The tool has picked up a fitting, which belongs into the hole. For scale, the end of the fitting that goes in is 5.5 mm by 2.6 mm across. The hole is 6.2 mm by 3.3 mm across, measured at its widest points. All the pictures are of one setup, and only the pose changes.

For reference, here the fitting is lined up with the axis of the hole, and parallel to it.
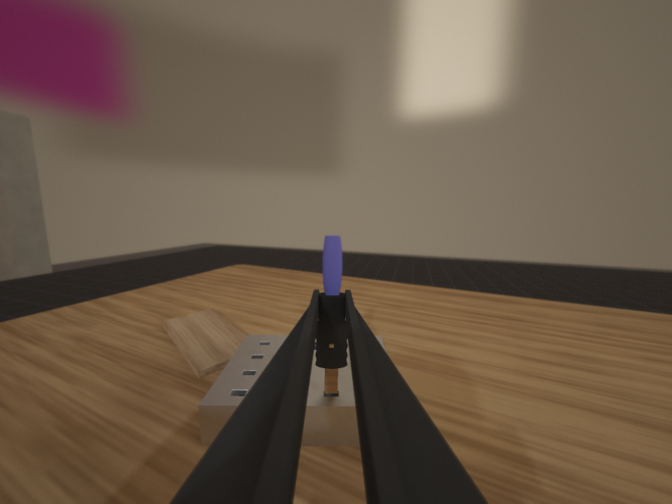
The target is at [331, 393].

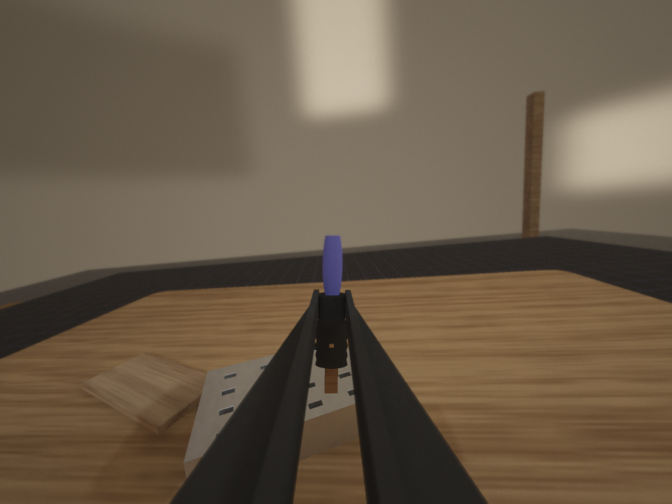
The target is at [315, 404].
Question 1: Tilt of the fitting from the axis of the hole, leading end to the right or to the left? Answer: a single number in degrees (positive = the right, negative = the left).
-5
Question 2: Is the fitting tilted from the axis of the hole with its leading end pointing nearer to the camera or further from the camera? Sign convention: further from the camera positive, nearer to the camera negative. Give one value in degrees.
0
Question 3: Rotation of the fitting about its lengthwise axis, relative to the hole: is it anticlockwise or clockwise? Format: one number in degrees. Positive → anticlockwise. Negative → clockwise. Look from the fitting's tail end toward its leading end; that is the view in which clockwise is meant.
-18
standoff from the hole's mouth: 11.6 mm

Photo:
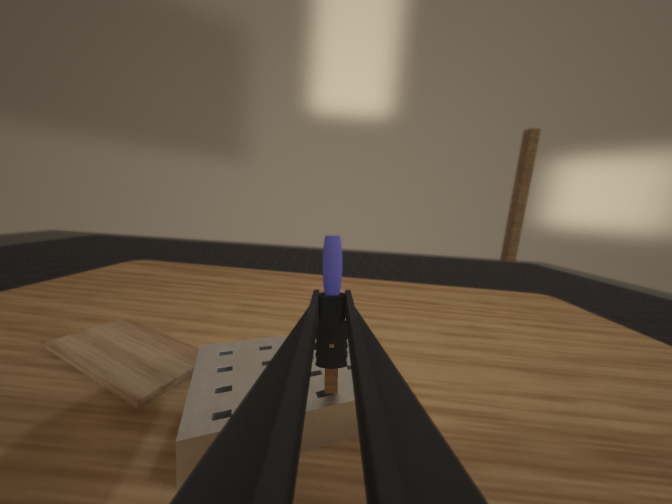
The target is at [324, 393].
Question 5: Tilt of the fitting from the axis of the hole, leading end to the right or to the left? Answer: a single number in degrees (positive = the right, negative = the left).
+4
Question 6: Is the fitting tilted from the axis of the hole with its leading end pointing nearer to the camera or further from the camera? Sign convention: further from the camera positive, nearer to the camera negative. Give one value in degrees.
-1
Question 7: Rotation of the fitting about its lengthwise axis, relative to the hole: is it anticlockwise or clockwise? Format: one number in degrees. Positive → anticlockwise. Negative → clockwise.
-21
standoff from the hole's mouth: 0.3 mm

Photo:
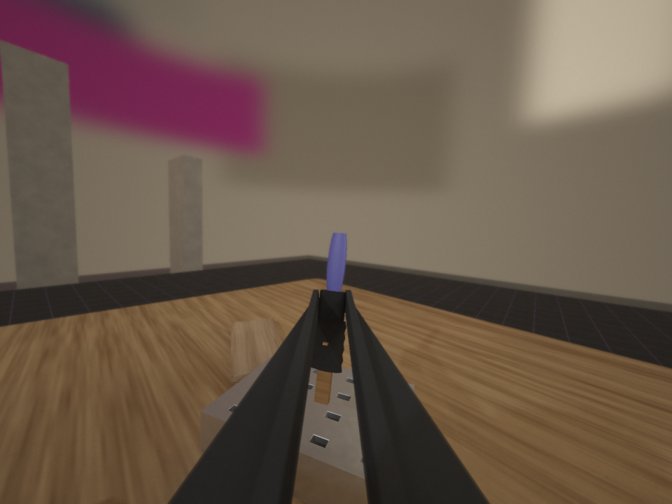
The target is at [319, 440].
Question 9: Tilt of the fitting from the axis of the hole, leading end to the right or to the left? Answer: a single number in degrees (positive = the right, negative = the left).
-5
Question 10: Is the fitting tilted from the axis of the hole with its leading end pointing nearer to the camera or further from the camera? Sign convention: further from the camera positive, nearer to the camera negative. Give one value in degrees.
-11
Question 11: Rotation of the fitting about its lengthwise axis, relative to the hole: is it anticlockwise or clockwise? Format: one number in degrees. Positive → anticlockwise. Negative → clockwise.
+4
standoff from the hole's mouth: 12.4 mm

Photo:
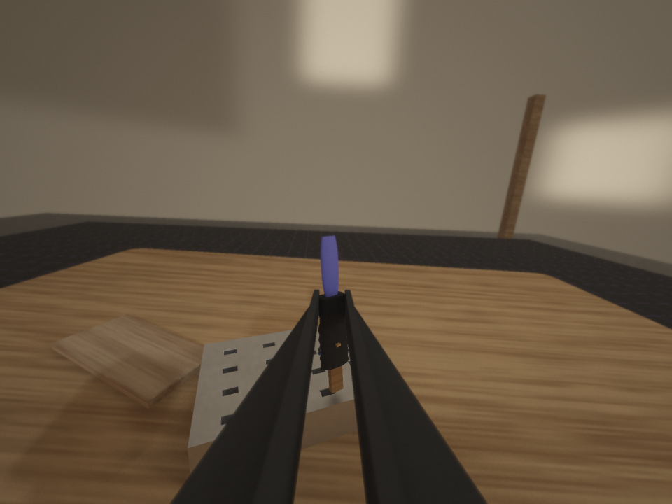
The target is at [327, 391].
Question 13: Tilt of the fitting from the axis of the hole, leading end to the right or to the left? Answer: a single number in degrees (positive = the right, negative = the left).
+6
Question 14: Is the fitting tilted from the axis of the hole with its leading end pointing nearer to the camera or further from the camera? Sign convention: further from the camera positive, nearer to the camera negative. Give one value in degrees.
-4
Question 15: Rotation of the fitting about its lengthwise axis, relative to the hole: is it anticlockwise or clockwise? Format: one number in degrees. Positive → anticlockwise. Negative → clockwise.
+8
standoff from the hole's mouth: 2.2 mm

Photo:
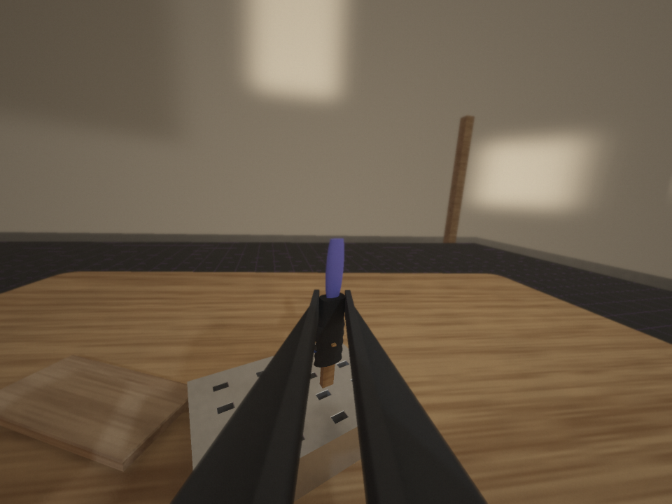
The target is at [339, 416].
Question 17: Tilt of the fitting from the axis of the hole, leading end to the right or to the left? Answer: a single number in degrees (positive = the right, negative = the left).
-1
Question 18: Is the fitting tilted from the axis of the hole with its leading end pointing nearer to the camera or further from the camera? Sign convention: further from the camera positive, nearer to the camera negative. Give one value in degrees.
+3
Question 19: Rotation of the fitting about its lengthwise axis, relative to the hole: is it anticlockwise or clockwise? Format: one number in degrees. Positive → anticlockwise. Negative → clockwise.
-2
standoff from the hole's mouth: 6.8 mm
